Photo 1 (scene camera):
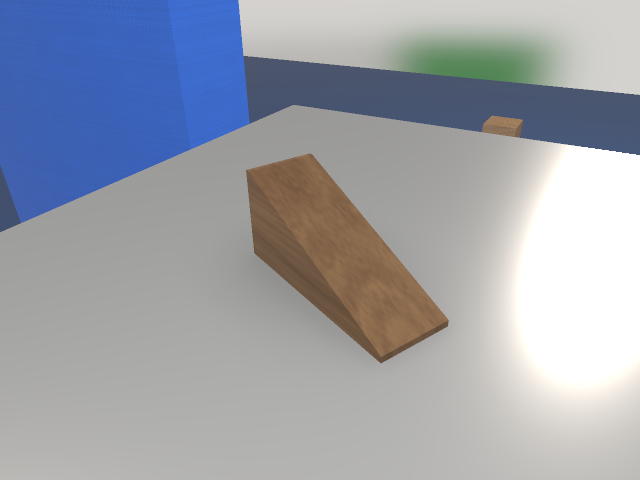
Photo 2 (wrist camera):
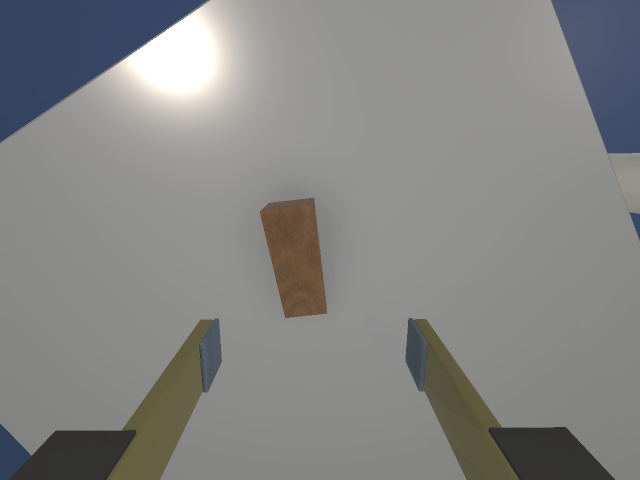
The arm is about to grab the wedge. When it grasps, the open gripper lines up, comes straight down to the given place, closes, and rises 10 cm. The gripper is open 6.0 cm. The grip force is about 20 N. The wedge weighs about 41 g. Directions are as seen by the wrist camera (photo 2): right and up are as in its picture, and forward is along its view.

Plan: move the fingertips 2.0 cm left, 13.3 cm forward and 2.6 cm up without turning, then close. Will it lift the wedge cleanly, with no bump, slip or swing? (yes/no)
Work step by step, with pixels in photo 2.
Open fingertips: [247, 247] and [331, 248]
Their height above the table: 1.0 cm
Way in: clear.
The fingers overlap it by 2.2 cm from their tips.
Width at the pads: 3.4 cm
Once gripped, the pads press on it head-on.
Weight: about 41 g
Center of mass: [296, 247], 0.1 cm horizontally from the middle of where it's gripped
The pads can hold that.
Answer: yes

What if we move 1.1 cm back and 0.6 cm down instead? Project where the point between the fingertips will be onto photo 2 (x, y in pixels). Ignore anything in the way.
[313, 372]

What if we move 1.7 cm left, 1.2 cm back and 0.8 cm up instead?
[254, 325]
